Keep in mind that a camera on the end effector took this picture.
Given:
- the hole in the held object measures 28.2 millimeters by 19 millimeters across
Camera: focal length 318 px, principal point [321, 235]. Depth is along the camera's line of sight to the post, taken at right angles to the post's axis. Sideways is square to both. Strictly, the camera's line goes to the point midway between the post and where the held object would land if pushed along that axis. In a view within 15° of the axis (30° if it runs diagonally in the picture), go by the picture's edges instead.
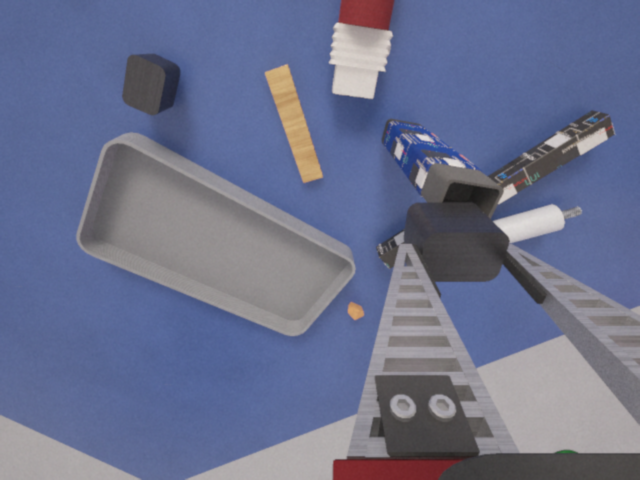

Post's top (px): [468, 202]
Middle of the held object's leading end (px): [439, 224]
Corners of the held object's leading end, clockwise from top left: [408, 201], [480, 201], [468, 245], [401, 245]
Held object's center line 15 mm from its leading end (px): [451, 241]
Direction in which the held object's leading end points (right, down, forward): [0.00, -0.49, 0.87]
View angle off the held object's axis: 34°
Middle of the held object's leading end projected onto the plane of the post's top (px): [437, 222]
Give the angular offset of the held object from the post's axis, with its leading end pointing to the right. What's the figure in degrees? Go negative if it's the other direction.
0
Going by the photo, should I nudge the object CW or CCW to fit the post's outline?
Nudge it 10° CW.
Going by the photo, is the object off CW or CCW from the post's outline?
It's off 10° CCW.
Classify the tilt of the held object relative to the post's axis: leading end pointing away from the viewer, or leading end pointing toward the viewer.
Away
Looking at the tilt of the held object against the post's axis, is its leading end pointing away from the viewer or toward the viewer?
Away
